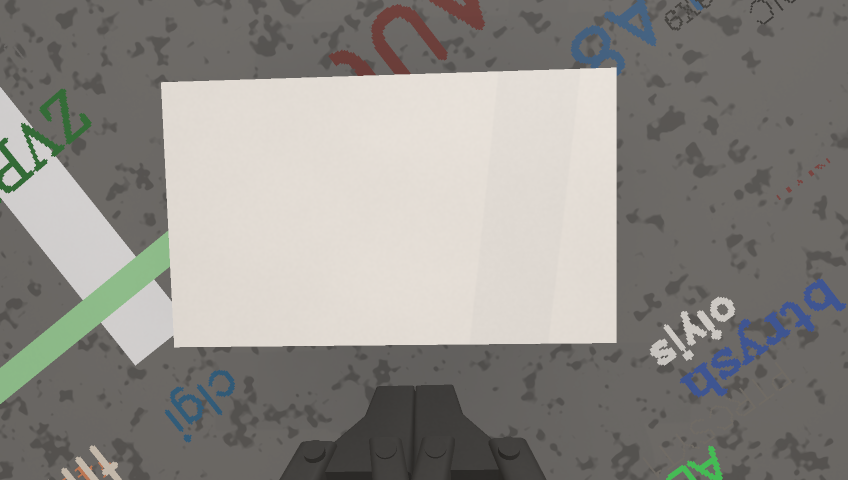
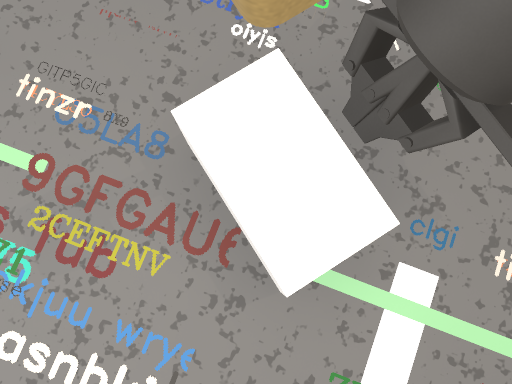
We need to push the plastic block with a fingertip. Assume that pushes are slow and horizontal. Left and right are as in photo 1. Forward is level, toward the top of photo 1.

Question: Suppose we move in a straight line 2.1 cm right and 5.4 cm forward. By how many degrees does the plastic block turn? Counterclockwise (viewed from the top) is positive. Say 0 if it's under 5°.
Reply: 28

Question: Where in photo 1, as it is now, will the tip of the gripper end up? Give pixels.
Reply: (505, 191)

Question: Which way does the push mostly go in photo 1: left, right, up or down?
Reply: up

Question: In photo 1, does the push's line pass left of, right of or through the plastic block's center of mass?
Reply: Right of it

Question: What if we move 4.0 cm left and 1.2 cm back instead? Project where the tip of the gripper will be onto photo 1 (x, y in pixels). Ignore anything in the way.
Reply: (257, 455)

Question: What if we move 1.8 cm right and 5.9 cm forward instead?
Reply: (493, 169)

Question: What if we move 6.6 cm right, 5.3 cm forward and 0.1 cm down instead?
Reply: (697, 193)

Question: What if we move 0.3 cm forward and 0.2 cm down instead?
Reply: (417, 396)
